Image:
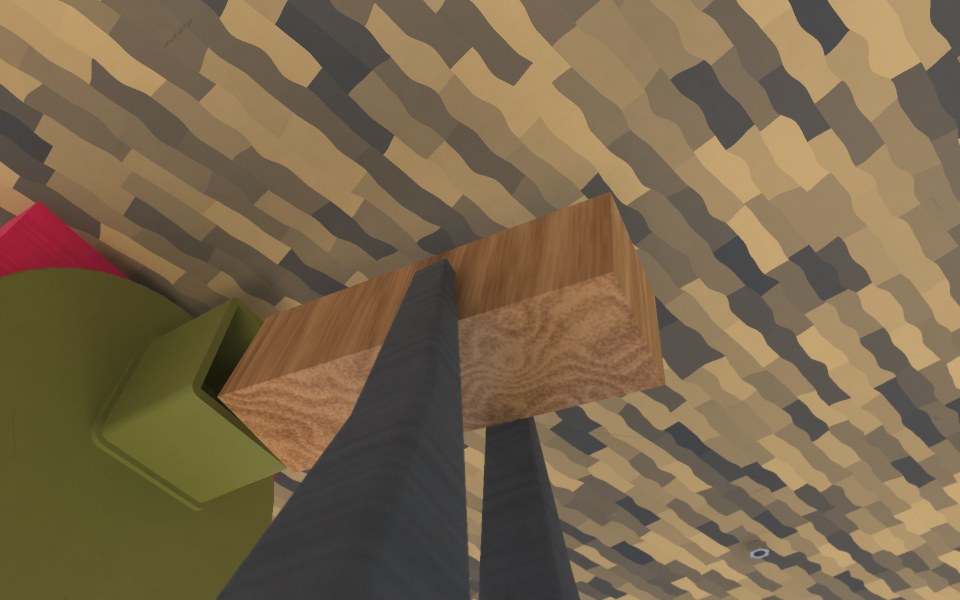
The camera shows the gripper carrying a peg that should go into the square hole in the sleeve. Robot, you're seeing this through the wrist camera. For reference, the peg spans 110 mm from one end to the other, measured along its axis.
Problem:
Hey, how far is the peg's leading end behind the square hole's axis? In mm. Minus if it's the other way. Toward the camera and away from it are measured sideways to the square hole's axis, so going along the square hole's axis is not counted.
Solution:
-11.7
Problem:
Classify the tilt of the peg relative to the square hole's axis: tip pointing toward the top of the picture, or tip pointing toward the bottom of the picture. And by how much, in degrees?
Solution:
6° up
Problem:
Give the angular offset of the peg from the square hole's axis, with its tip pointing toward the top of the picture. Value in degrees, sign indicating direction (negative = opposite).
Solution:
6
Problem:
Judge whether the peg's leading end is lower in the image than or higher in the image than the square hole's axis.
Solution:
Lower
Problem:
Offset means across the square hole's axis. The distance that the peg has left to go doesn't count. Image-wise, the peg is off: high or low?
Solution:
Low
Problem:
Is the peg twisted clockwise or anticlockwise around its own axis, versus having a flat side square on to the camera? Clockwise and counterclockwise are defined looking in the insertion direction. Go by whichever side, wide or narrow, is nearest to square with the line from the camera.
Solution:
Anticlockwise
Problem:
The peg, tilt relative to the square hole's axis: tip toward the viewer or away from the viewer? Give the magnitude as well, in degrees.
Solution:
4° away
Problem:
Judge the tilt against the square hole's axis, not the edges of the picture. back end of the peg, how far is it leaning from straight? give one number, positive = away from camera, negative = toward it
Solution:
-4°
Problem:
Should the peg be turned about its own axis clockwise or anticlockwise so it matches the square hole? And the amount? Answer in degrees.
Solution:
5° anticlockwise
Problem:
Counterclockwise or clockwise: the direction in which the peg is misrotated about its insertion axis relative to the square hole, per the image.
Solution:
clockwise
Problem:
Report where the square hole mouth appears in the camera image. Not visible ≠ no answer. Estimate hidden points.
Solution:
[262, 380]
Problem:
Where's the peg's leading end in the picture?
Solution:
[279, 393]
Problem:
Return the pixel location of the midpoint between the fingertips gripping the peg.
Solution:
[472, 326]
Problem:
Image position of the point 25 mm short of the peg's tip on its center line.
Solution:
[345, 373]
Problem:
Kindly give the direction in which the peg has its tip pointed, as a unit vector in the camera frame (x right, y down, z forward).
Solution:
[-0.88, 0.28, 0.39]
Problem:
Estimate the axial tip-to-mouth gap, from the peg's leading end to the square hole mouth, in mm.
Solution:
12.8
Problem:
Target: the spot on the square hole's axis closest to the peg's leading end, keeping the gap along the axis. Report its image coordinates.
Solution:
[292, 366]
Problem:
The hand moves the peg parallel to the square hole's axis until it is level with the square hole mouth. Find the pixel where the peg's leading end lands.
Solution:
[247, 407]
